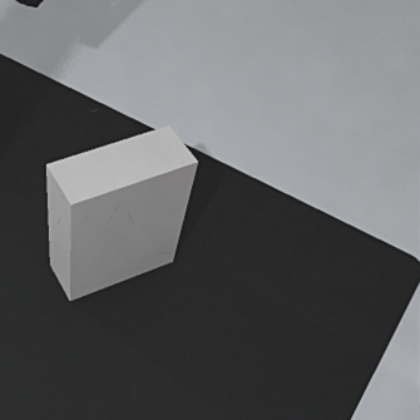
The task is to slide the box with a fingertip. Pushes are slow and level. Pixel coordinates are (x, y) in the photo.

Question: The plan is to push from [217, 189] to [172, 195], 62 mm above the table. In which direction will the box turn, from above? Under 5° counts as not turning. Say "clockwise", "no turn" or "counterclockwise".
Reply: no turn
